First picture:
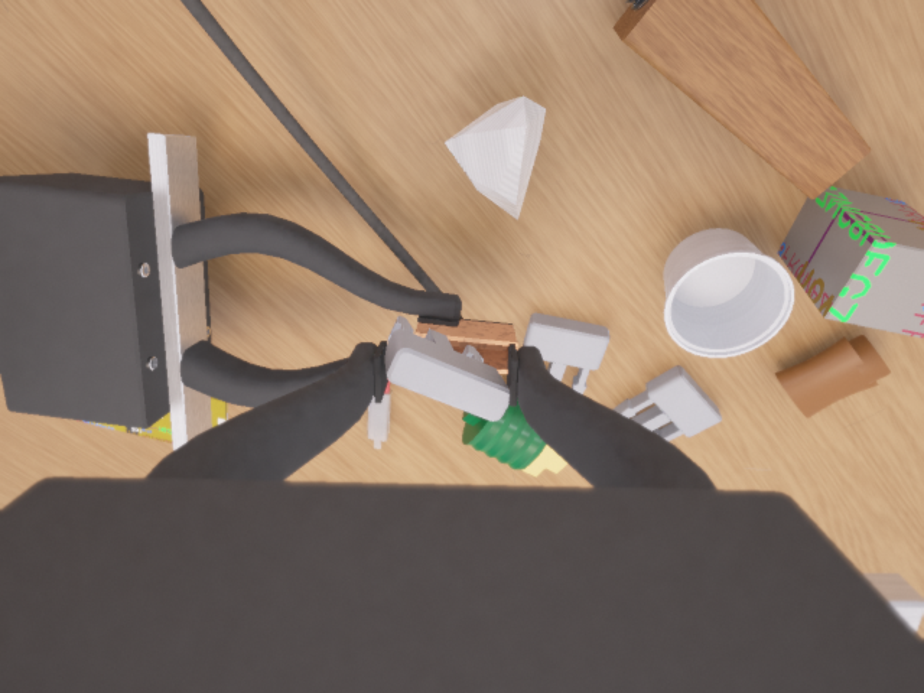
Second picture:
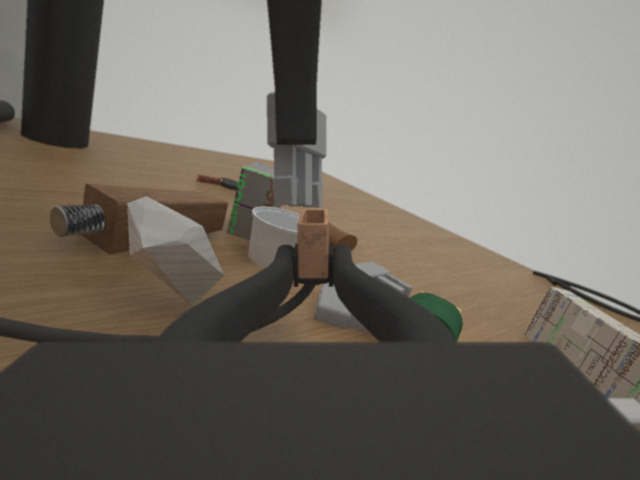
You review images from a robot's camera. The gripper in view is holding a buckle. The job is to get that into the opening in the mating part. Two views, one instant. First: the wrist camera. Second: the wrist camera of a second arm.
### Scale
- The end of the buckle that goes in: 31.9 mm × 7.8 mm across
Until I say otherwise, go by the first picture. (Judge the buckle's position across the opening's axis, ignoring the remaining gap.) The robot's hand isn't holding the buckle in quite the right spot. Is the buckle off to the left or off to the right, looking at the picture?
It's off to the left.
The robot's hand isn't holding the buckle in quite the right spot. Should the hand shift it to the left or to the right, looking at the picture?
It should shift it to the right.
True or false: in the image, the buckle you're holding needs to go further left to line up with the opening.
False
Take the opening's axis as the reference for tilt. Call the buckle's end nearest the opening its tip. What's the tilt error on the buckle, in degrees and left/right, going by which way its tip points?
11° left
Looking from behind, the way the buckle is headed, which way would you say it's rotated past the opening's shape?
Clockwise.
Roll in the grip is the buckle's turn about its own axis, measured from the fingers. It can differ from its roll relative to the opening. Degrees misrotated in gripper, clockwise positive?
+26°
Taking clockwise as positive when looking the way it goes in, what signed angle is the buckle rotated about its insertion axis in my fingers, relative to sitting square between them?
26°
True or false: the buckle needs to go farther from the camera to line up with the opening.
True
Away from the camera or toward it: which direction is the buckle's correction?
Away from the camera.
